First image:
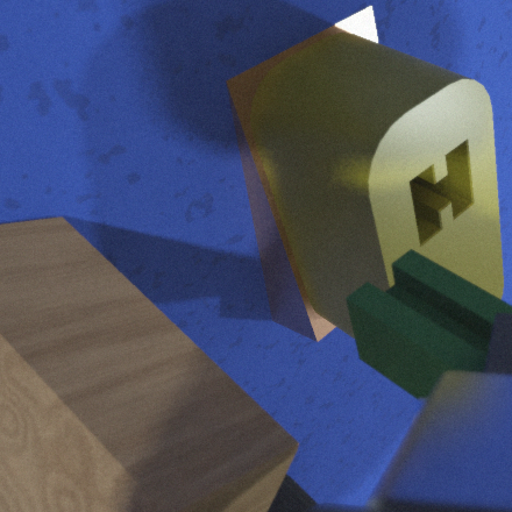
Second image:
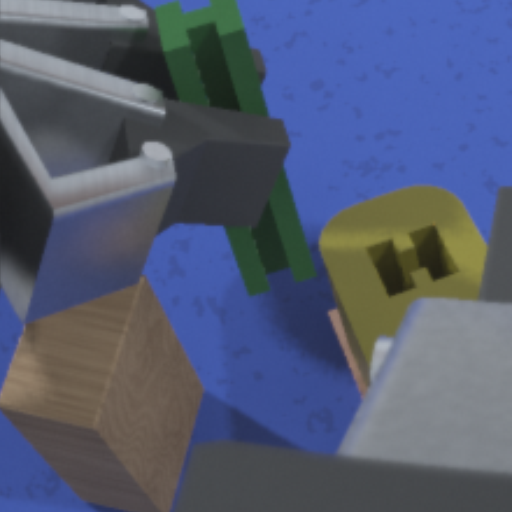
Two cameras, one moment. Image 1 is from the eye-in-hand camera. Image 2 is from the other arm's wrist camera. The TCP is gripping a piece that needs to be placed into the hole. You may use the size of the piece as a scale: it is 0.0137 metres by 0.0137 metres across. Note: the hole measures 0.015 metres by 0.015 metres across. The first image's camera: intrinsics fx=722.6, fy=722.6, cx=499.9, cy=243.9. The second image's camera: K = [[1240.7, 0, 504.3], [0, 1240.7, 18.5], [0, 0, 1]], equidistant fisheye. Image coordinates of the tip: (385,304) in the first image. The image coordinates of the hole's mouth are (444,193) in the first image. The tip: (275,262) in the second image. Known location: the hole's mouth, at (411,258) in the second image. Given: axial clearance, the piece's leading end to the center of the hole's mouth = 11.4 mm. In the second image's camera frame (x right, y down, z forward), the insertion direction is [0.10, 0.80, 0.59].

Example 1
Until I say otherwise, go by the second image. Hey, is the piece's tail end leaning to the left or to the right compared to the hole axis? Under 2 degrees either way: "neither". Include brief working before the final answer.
Tip at (275,262)
50 mm back along its center line: (211,62)
If it were straight, that would be at (211,62)
The difference has a component of 0.0 px to the left
At about 5.87 px/mm, that's 0.0 / 5.87 = 0.0 mm
Its tail end leans asin(0.0 / 50) = 0° that way
Final answer: neither

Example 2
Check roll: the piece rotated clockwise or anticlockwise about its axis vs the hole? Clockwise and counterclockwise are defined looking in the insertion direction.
clockwise

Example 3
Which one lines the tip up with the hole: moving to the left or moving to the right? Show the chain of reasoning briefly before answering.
Tip at (275,262), hole at (411,258)
Gap along the axis ≈ 11.4 mm
Pushed straight in, it lands at (288,300)
Its miss has a component of 129.9 px to the left
Scale that way ≈ 4.95 px/mm
Offset = 129.9 / 4.95 = 26.2 mm
Final answer: right

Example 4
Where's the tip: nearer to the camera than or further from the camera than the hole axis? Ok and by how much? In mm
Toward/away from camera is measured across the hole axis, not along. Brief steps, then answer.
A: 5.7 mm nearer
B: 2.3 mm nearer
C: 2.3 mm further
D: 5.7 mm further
The second image: tip at (275,262), hole at (411,258)
The first image: tip at (385,304), hole at (444,193)
Let g be the gap along the axis, d the offset away from the second image's camera, and s the offset to the right in the second image
s ≈ -26.3 mm
In the second image it looks 4.8 mm out along the axis: 0.69 g + 0.72 d + 0.05 s = 4.8
In the first image it looks -0.6 mm out along the axis: 0.82 g - 0.39 d + 0.41 s = -0.6
Solving: g = 11.3 mm, d = -2.3 mm
Final answer: B
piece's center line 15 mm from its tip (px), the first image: (456,349)
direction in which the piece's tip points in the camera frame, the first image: [-0.78, -0.40, 0.48]
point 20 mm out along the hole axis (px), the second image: (396,189)
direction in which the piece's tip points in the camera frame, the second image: [0.10, 0.80, 0.59]
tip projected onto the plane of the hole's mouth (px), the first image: (336,273)

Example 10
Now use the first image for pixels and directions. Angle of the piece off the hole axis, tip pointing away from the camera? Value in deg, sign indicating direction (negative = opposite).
0

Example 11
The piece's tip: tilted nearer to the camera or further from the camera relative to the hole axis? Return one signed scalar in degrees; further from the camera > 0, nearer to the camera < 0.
0
